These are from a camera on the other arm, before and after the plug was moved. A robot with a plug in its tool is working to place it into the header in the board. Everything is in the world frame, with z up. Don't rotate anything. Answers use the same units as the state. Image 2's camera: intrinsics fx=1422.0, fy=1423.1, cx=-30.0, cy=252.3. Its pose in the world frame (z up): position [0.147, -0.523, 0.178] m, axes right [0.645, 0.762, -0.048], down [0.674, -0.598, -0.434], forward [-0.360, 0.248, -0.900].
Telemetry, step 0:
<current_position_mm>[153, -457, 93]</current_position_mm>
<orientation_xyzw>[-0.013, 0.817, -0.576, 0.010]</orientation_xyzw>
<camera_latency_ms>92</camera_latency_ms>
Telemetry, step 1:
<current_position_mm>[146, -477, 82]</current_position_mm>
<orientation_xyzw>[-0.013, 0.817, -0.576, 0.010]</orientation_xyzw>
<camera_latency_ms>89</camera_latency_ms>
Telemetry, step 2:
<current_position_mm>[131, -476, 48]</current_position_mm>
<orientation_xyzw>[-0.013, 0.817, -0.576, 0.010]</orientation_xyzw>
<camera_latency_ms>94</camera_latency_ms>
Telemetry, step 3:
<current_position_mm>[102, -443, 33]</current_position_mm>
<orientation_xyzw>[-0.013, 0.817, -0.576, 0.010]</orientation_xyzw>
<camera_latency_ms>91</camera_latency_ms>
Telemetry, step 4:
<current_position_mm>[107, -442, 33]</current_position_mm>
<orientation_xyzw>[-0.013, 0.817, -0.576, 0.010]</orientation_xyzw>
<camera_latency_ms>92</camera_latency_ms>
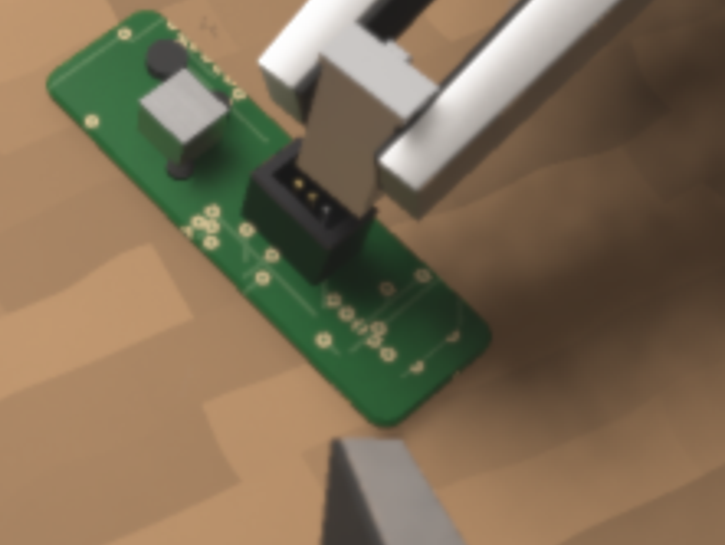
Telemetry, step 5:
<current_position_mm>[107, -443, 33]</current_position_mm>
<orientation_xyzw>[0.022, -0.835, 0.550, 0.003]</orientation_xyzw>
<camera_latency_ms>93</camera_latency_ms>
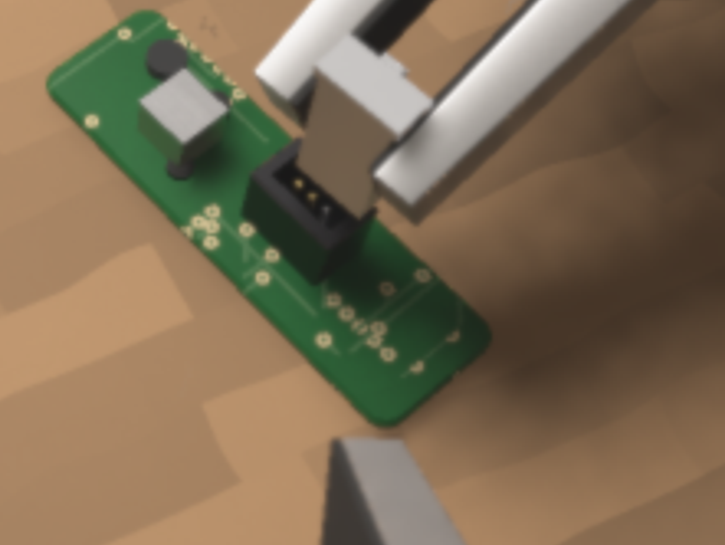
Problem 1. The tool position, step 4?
[107, -442, 33]
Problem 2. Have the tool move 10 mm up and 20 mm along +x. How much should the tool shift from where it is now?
[20, 0, 10]
